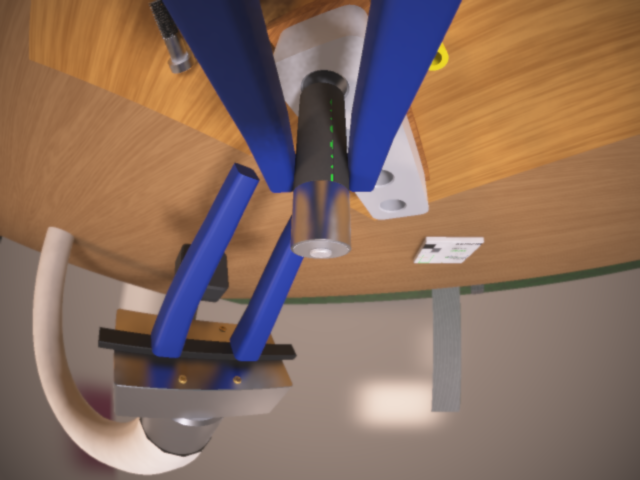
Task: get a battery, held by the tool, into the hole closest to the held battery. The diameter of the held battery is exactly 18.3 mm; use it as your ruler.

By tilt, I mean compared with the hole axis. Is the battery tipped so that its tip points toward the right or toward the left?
Its tip points toward the left.

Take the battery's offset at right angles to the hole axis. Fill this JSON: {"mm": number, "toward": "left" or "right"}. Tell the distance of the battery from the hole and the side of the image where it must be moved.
{"mm": 0.8, "toward": "right"}
